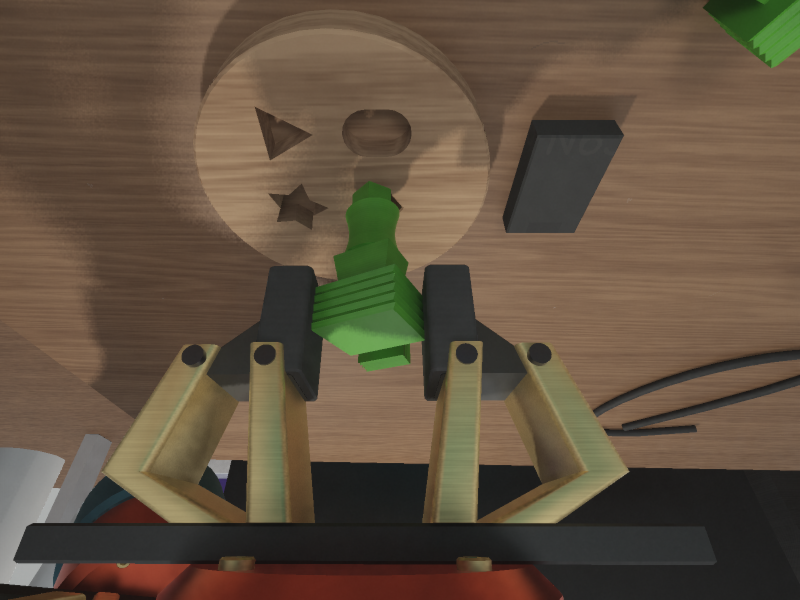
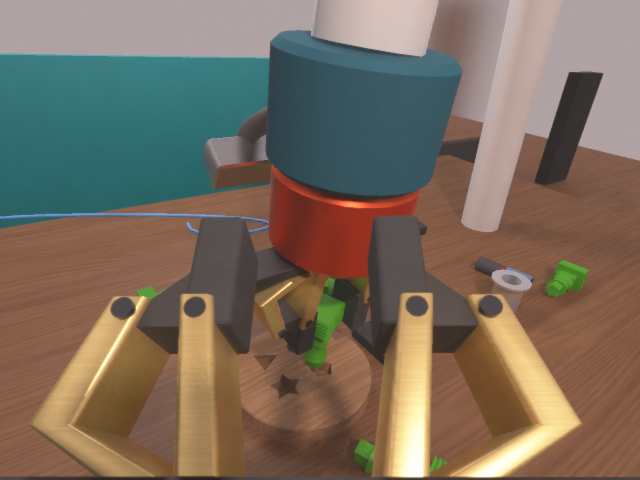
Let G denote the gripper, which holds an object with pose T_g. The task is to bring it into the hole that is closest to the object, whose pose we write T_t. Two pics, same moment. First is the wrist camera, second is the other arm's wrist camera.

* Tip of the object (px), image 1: [373, 195]
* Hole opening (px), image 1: [379, 207]
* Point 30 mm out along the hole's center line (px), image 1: [377, 281]
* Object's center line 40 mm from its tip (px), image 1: [370, 310]
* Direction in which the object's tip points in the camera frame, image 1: [0.00, -0.86, 0.51]
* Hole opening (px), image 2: [321, 368]
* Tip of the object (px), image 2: [314, 362]
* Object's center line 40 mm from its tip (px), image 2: [321, 316]
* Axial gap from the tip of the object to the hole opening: 1.0 mm
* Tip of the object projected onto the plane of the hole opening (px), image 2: [314, 363]
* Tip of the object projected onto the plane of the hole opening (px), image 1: [373, 193]
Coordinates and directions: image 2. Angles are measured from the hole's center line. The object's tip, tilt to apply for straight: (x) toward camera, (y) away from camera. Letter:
x
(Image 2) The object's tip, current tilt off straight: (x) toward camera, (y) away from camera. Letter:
y
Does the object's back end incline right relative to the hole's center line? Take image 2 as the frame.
Yes
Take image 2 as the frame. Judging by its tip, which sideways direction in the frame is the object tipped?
Left
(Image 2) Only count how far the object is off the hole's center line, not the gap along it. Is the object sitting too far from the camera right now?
Yes
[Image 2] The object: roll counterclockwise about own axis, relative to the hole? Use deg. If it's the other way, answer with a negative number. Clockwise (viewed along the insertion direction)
26.5
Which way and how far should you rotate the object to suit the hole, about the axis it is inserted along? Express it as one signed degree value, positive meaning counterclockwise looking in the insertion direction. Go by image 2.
-26.5°
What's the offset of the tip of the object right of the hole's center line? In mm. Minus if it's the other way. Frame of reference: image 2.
-5.0
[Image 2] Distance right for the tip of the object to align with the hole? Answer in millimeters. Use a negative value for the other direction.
5.0
